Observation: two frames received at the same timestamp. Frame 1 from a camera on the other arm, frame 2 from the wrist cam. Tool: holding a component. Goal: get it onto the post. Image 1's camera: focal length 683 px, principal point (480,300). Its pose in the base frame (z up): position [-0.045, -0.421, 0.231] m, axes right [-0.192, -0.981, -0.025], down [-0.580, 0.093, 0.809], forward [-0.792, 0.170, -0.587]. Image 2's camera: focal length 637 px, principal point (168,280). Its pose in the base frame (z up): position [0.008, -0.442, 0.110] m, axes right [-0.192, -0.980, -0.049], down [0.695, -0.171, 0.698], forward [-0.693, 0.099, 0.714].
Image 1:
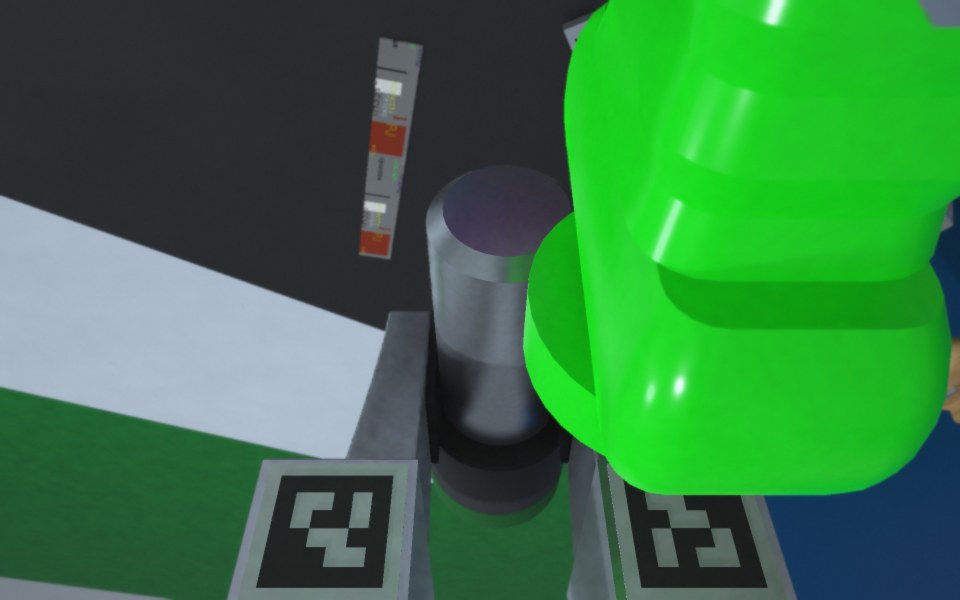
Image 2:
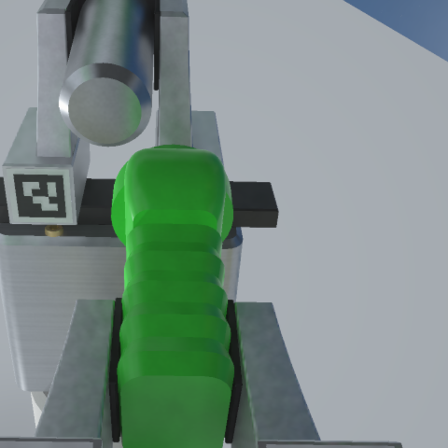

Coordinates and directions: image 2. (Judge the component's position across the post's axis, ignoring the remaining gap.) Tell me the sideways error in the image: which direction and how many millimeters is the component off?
Right, 15 mm
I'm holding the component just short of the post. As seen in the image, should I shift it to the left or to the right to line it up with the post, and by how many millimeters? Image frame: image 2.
To the left, 15 mm
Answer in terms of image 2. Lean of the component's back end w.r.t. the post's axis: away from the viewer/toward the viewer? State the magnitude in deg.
0°
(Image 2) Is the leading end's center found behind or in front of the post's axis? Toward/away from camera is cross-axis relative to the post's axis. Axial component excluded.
Behind
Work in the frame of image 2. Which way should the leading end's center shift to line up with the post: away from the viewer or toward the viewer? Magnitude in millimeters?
Toward, 19 mm
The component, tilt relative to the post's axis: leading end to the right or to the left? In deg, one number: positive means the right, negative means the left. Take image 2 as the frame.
0
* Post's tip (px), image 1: (506,208)
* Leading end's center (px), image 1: (657,348)
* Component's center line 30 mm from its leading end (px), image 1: (759,74)
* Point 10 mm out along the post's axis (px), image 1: (509,137)
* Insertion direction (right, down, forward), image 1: [0.00, 0.61, 0.79]
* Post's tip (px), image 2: (104,111)
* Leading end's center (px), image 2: (172,194)
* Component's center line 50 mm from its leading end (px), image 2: (173,378)
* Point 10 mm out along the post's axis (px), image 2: (101,139)
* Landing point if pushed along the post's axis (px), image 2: (172,192)
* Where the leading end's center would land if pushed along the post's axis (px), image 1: (656,351)
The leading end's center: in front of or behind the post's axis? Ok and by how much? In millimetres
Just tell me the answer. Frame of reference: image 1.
In front, 16 mm
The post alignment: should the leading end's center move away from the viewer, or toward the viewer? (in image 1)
Away
